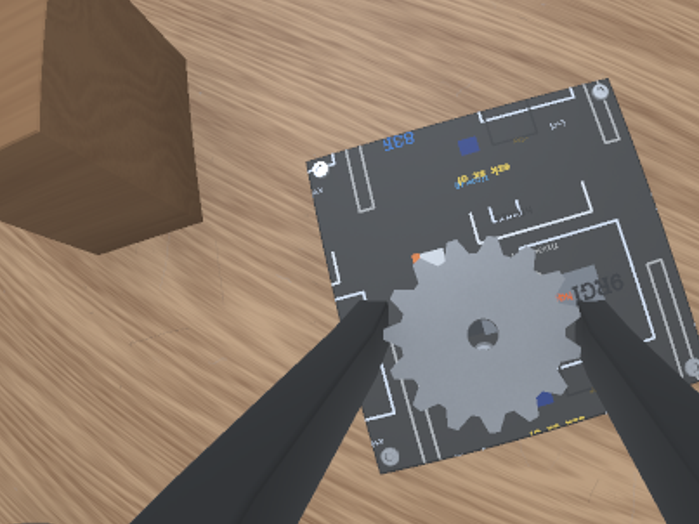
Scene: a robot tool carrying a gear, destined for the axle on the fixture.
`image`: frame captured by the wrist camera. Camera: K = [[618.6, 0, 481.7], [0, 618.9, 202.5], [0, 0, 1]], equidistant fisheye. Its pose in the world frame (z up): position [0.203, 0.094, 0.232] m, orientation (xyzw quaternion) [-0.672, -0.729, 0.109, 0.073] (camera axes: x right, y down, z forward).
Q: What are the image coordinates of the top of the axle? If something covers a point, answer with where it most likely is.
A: x=484, y=354

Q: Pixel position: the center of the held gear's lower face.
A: x=482, y=334

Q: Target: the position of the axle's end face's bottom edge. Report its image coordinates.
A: x=484, y=363

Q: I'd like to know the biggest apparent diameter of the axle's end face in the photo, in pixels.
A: 19 px

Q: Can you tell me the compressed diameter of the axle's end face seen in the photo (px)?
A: 19 px

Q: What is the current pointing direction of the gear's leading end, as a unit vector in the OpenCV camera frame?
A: [0.00, 0.22, 0.97]

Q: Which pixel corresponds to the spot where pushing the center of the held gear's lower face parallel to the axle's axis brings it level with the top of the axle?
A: x=483, y=335

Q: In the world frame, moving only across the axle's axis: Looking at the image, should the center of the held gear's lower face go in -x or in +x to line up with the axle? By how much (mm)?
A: +x, 4.9 mm

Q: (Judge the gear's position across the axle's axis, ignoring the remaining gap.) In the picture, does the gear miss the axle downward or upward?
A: It misses upward in the picture.

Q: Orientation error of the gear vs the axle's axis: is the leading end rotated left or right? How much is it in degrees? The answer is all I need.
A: left, 2.3 degrees

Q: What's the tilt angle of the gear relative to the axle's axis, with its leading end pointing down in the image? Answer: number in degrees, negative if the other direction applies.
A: -1.9

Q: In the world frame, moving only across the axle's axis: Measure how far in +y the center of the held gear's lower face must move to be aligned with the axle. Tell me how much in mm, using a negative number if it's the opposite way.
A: 0.7

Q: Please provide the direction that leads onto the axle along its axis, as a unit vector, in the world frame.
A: [0.00, 0.00, -1.00]

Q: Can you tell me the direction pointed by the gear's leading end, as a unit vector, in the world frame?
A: [-0.03, -0.04, -1.00]
